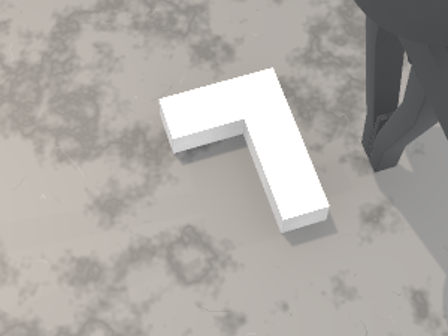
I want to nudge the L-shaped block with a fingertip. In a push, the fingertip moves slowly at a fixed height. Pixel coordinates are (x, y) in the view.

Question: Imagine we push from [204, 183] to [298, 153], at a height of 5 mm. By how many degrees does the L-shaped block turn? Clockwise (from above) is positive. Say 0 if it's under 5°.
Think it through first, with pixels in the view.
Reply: In the view, it goes mostly right.
The center of mass is at [252, 138].
The push's line passes below the center of mass.
Pushing right, below the center of mass, turns it counterclockwise.
Answer: -20
